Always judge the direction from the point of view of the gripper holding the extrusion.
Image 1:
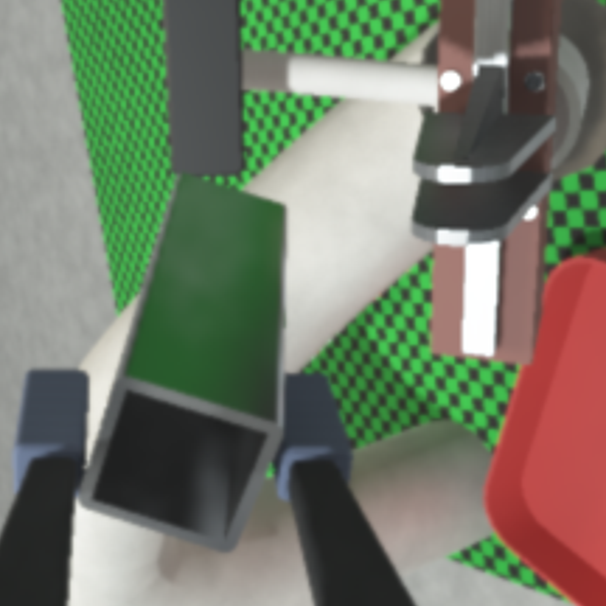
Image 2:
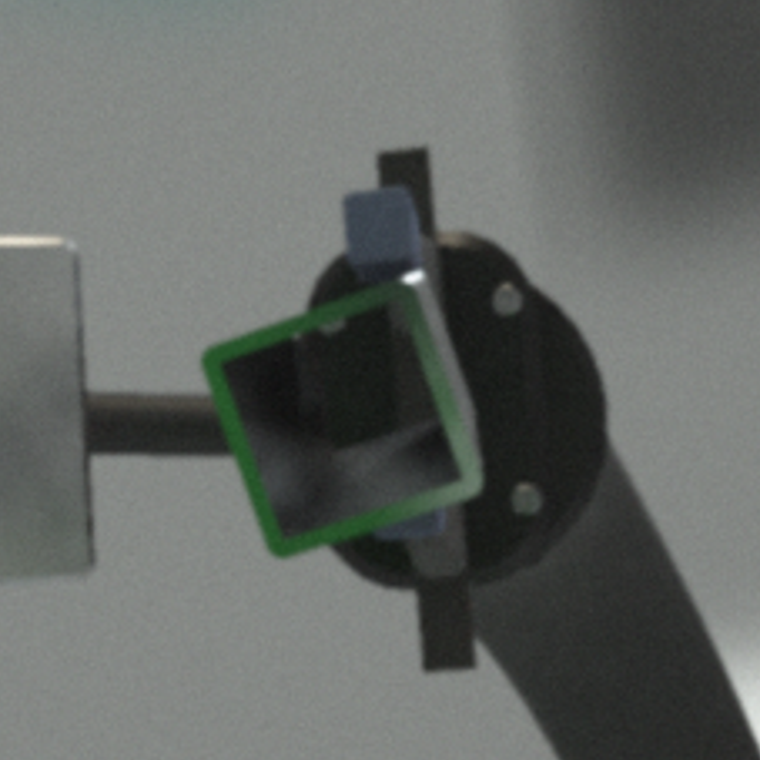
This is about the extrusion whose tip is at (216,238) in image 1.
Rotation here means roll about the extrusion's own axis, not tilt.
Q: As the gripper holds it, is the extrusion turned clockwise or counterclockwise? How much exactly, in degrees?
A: 14 degrees clockwise

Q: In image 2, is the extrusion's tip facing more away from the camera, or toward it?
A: toward

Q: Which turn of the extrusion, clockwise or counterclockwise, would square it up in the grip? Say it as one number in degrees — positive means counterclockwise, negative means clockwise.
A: 14
